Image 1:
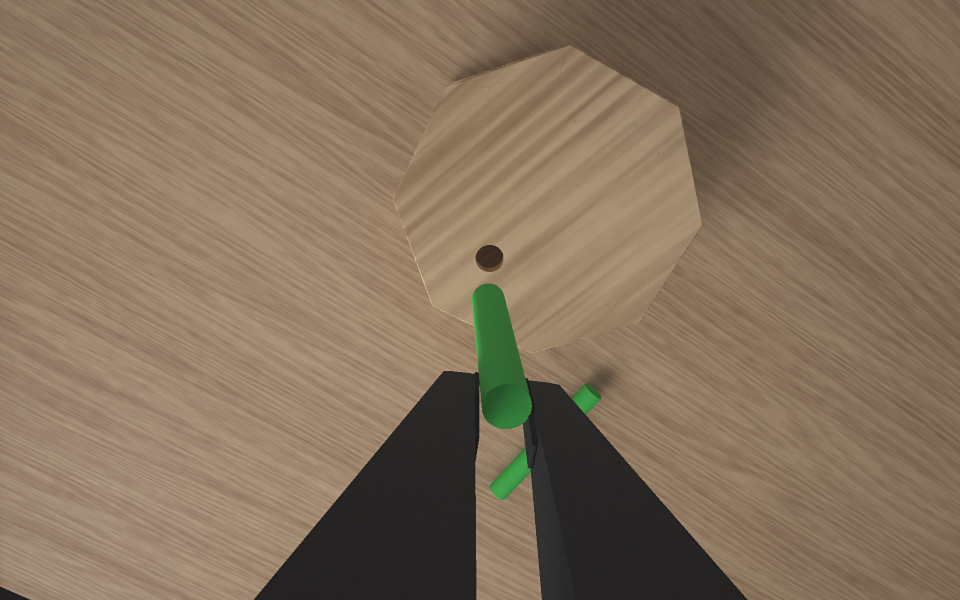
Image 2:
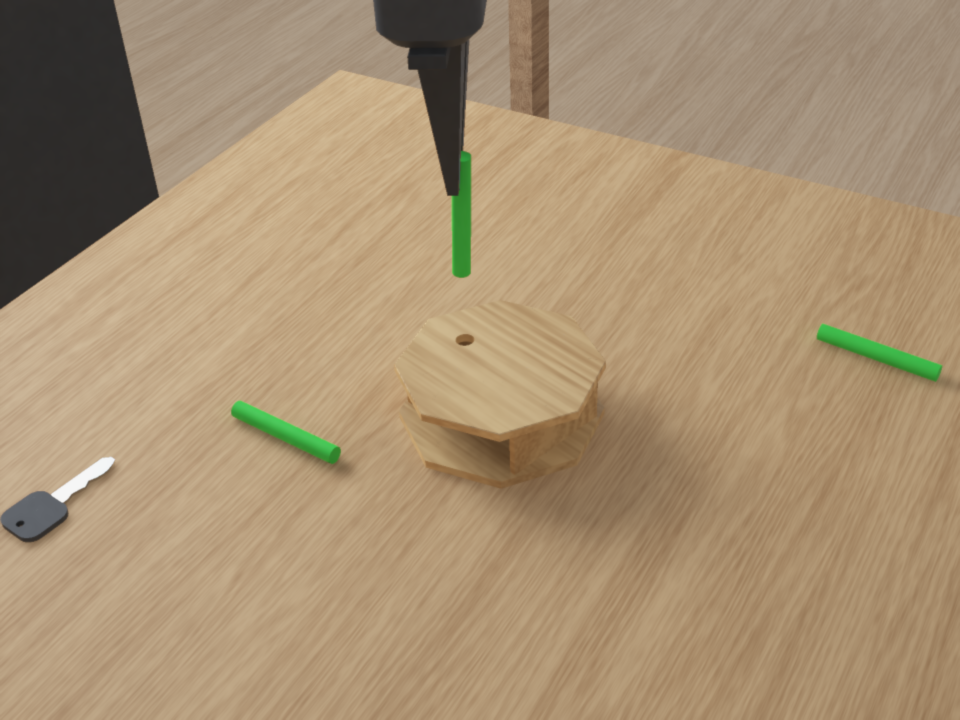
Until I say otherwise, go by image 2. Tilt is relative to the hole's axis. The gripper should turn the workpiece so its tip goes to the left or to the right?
So the tip goes to the right.

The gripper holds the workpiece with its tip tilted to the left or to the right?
The tip is tilted to the left.

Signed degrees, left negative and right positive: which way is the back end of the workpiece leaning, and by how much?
+2°

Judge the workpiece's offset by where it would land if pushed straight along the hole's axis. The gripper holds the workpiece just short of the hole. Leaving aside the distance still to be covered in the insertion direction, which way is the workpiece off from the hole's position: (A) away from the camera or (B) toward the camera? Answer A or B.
A

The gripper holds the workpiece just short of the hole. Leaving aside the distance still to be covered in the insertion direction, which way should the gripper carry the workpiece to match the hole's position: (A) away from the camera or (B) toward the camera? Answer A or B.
B

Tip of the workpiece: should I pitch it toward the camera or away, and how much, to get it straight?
Toward, 2°

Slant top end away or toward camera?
away
